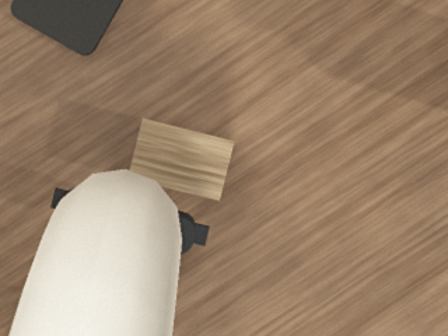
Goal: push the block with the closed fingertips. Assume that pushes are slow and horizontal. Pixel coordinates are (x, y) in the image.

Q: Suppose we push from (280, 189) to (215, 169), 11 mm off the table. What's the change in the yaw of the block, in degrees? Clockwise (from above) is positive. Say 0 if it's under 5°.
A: 0
